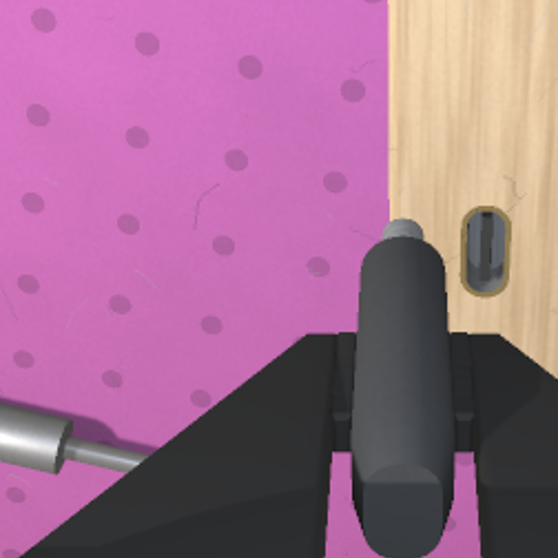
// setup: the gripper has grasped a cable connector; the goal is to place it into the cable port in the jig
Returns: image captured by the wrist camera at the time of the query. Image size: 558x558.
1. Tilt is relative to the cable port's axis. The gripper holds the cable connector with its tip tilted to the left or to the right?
The tip is tilted to the left.
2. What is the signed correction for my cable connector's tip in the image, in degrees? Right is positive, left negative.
6°
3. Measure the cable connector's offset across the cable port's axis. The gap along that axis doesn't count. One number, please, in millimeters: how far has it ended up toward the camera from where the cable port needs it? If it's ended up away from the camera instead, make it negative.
+10.7 mm
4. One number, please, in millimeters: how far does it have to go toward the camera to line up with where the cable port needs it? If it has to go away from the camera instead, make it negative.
-10.7 mm
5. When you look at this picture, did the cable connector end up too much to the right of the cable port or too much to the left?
left
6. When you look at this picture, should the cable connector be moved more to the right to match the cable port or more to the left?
right
